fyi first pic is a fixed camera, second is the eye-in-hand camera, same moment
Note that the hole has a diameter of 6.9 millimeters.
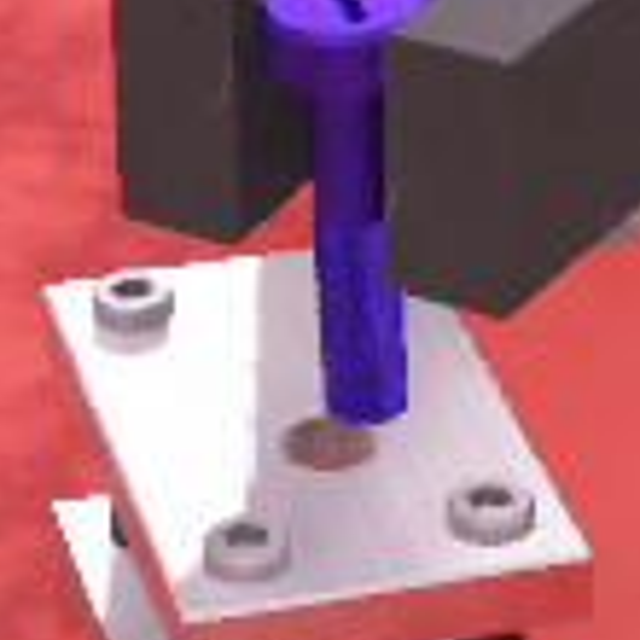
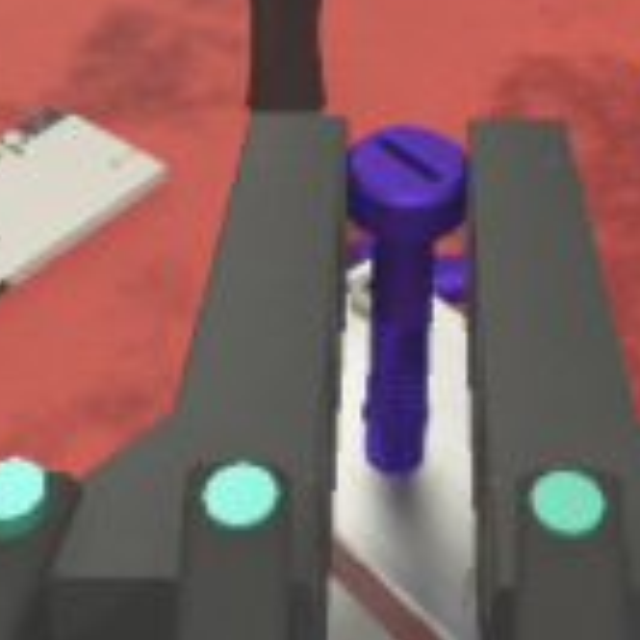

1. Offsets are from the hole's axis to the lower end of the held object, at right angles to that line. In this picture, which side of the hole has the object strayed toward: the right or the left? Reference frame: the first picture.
It has strayed toward the right.

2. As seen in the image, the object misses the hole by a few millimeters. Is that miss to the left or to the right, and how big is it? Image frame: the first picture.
To the right, 3 mm

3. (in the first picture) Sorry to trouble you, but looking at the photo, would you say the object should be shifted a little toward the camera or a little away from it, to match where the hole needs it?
toward

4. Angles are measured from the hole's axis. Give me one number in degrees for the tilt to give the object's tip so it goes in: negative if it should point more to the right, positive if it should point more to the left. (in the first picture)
+2°

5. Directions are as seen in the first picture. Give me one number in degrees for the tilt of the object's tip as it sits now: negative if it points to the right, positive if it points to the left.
-2°
